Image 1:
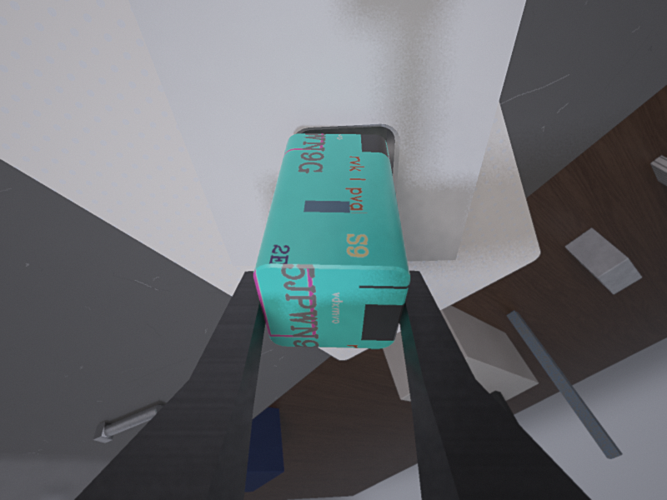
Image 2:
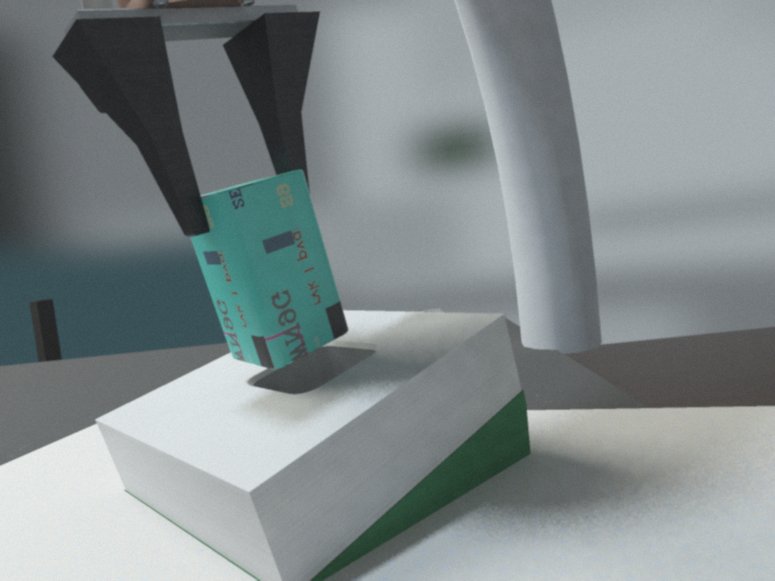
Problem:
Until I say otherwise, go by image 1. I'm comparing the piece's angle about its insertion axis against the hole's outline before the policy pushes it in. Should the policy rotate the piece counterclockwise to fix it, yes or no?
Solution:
Yes.

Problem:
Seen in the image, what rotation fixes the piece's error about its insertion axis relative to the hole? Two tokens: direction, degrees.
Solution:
anticlockwise 4

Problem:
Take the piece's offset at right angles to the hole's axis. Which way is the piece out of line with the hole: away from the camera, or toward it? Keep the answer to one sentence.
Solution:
It is out of line toward the camera.

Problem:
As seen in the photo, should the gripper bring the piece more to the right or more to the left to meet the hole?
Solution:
It should bring it more to the right.
